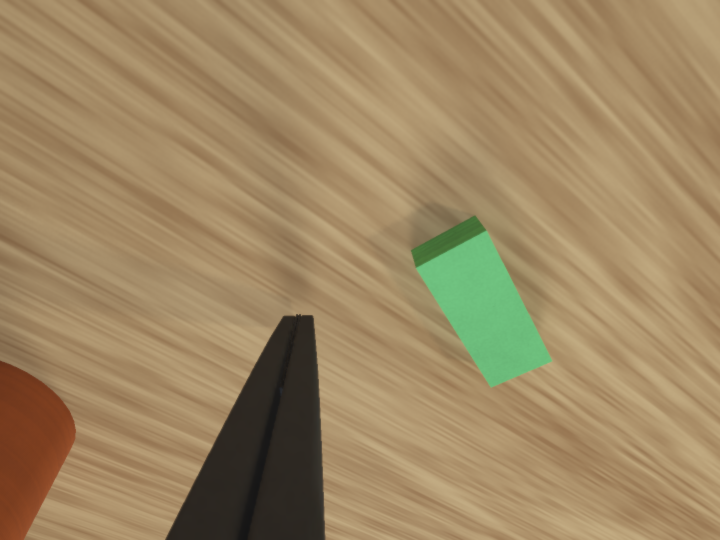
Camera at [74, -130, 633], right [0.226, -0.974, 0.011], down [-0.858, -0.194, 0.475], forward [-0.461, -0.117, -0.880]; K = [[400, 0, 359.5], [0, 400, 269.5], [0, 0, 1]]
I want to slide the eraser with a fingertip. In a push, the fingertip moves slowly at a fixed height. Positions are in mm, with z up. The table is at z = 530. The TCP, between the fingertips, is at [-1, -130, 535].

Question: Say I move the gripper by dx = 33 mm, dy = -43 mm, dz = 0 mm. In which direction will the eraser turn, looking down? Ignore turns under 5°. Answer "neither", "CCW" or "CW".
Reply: CW
